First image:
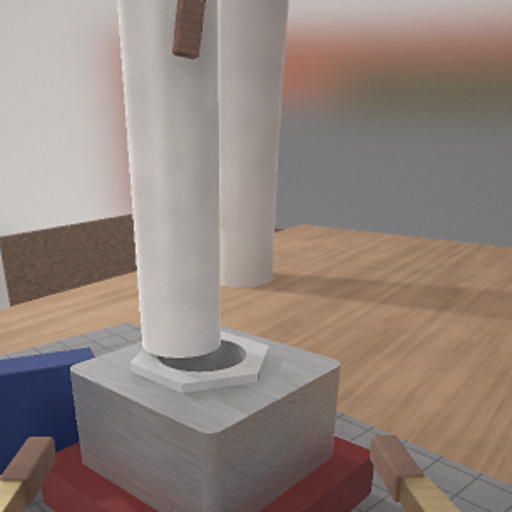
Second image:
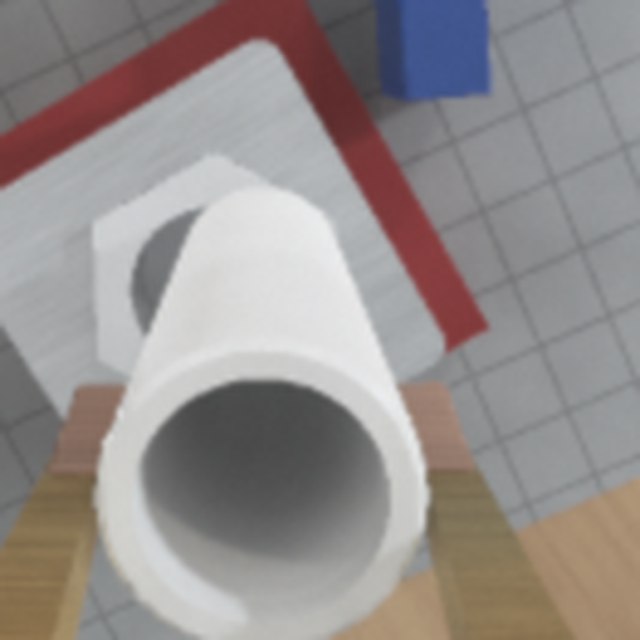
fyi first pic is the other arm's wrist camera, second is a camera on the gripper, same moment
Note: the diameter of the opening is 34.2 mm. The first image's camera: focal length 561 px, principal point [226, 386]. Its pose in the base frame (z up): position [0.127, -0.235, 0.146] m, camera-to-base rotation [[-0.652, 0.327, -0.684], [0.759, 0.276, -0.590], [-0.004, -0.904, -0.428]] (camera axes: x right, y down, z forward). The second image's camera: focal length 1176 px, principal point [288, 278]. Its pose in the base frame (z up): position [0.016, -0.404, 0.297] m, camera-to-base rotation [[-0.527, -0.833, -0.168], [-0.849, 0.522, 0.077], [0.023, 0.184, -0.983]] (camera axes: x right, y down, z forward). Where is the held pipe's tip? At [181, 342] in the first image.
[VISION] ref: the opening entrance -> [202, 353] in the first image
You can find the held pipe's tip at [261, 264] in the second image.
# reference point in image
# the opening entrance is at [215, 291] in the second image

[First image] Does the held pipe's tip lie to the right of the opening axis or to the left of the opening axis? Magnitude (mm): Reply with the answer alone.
8 mm left
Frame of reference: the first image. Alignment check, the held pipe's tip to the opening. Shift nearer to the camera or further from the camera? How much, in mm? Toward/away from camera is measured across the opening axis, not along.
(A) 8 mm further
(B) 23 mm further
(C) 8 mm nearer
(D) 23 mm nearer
C
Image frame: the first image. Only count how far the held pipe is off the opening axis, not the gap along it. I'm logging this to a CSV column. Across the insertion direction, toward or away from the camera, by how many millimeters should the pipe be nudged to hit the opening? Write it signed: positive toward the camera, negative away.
8
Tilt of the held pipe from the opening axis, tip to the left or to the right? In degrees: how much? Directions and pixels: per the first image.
0.0°
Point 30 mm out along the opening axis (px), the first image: [200, 276]
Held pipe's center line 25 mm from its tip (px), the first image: [179, 280]
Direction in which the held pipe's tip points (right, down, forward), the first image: [0.00, 0.90, 0.43]
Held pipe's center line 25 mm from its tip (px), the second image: [261, 289]
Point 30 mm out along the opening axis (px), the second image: [209, 324]
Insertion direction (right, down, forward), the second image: [-0.02, -0.18, 0.98]
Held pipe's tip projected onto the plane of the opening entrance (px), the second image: [261, 263]
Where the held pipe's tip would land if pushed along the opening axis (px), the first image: [182, 347]
